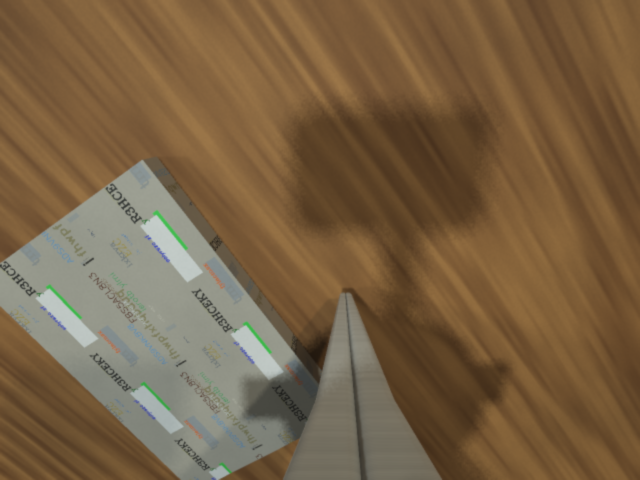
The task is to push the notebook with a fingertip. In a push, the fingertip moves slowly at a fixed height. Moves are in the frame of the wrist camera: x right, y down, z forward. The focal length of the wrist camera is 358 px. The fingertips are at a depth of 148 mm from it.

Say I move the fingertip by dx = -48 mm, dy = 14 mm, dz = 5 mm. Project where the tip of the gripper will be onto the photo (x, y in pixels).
(232, 329)

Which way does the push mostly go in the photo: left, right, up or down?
left

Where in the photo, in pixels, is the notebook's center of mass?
(177, 345)

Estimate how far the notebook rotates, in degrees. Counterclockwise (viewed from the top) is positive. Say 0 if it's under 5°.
0
